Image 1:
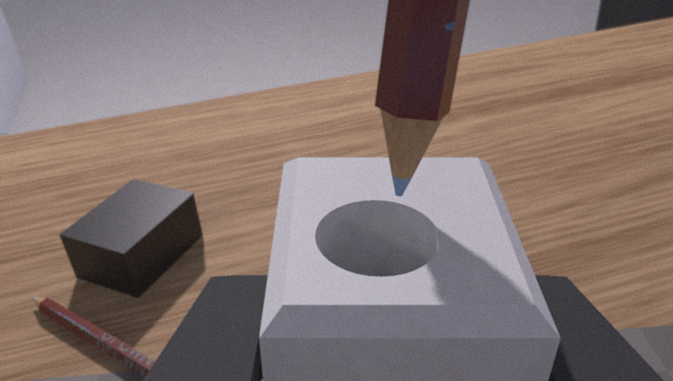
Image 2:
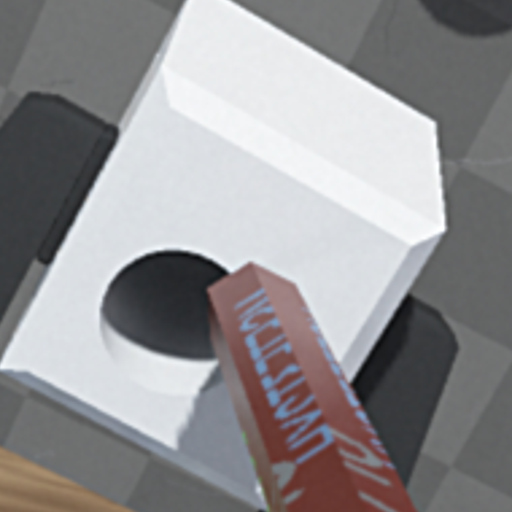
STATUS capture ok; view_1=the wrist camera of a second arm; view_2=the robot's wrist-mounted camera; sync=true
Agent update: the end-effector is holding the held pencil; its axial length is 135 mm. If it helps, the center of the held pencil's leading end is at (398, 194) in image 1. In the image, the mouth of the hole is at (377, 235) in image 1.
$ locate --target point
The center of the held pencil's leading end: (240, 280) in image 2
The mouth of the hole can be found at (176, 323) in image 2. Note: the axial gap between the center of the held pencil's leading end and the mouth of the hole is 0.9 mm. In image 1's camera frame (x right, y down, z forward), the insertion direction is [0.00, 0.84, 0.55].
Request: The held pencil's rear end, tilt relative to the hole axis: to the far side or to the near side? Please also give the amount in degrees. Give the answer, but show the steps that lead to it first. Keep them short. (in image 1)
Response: If it were straight, the held pencil would be seen about 56° from end-on
It's seen about 66° from end-on
Its rear end leans 66 - 56 = 10° to the far side, so its leading end points to the near side
So: 10° to the far side

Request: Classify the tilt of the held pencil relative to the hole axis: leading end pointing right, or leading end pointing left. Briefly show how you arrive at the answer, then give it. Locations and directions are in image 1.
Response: Leading end at (398, 194)
20 mm back along its center line: (424, 31)
If it were straight, that would be at (409, 37)
The difference has a component of 15.2 px right
At about 9.33 px/mm, that's 15.2 / 9.33 = 1.6 mm
Its rear end leans asin(1.6 / 20) = 5° that way, so its leading end points left
So: left

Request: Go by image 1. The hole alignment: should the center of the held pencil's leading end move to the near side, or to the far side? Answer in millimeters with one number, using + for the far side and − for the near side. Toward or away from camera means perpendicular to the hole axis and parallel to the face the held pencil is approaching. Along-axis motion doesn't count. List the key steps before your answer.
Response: Image 1: leading end at (398, 194), hole at (377, 235)
Image 2: leading end at (240, 280), hole at (176, 323)
Let g be the gap along the axis, d the offset away from image 1's camera, and s the offset to the right in image 1
s ≈ 2.3 mm
In image 1 it looks 5.1 mm out along the axis: 0.79 g + 0.61 d - 0.01 s = 5.1
In image 2 it looks -5.3 mm out along the axis: 0.35 g - 0.88 d + 0.33 s = -5.3
Solving: g = 0.9 mm, d = 7.2 mm
So: -7.2

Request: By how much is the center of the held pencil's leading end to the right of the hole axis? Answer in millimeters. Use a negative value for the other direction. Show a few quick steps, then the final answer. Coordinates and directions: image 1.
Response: Leading end at (398, 194), hole at (377, 235)
Gap along the axis ≈ 0.9 mm
Pushed straight in, it lands at (398, 201)
Its miss has a component of 19.2 px right
Scale that way ≈ 8.38 px/mm
Offset = 19.2 / 8.38 = 2.3 mm
So: 2.3
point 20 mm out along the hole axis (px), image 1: (384, 71)
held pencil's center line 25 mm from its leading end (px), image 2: (271, 353)
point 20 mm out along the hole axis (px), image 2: (155, 402)
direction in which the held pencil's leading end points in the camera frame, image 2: [-0.17, -0.37, 0.91]
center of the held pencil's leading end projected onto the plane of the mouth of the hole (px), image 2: (240, 277)

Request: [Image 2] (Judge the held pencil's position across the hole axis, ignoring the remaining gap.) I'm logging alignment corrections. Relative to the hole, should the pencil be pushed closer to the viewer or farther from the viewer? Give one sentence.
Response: It should be pushed farther from the viewer.

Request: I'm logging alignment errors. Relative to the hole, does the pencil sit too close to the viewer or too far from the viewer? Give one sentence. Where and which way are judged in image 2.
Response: It sits too close to the viewer.

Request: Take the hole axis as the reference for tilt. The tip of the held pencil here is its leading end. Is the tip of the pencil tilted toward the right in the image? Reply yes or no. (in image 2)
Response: no

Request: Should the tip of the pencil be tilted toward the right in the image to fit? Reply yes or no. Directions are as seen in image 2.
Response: yes
